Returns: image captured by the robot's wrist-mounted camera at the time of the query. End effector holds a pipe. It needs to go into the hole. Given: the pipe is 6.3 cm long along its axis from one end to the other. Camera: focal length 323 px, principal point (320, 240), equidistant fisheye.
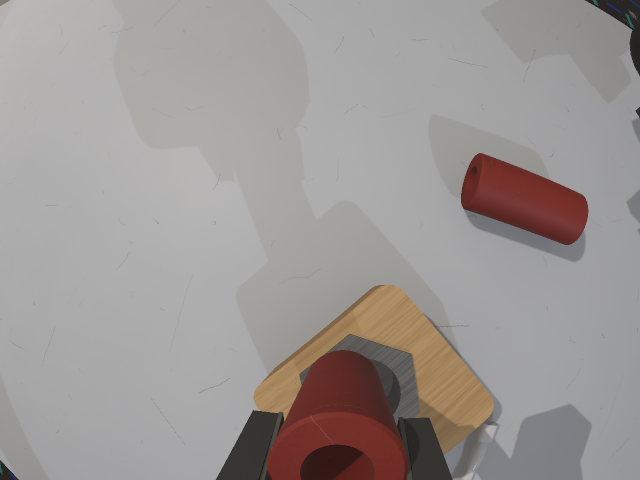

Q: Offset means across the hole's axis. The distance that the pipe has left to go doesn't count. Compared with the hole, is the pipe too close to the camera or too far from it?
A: Too close
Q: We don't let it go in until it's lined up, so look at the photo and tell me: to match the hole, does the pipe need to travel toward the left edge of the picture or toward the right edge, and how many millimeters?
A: Toward the right edge, 6.8 mm
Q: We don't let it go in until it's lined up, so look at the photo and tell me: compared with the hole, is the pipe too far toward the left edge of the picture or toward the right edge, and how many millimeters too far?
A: Toward the left edge, 6.8 mm
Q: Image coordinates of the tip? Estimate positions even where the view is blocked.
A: (342, 385)
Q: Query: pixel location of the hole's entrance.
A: (360, 396)
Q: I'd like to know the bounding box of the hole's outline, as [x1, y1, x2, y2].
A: [320, 358, 400, 430]
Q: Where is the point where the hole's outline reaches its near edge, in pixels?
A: (359, 358)
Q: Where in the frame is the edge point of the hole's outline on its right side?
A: (400, 392)
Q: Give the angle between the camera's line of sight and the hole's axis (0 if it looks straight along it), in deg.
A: 20
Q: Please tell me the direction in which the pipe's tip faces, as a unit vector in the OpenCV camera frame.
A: [0.08, 0.14, 0.99]
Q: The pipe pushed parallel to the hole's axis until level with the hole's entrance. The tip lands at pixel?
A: (342, 384)
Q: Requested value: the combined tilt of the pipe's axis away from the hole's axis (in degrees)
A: 0
